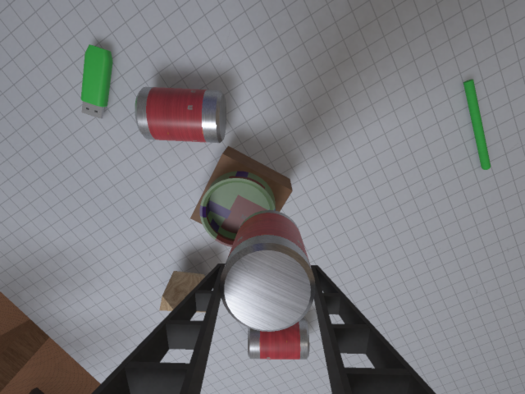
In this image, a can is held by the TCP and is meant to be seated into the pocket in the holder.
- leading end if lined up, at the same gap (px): [230, 241]
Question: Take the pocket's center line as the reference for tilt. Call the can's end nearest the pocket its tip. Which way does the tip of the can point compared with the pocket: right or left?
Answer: Right
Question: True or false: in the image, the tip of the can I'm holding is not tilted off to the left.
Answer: True
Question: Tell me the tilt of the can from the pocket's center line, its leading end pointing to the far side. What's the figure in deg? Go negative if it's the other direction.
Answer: 10
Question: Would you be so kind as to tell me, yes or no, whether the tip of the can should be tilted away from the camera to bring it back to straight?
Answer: No
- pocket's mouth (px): [237, 214]
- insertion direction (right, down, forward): [0.03, -0.35, 0.94]
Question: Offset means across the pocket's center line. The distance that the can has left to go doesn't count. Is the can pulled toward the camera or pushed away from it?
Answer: pulled
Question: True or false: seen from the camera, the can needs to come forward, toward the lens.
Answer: False
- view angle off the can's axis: 19°
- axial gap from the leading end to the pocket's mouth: 36.3 mm
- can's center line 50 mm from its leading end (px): [267, 285]
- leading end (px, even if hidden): [268, 240]
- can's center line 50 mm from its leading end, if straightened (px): [268, 305]
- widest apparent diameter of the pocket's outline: 65 px
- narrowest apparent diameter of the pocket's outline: 59 px
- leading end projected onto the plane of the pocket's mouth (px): [269, 213]
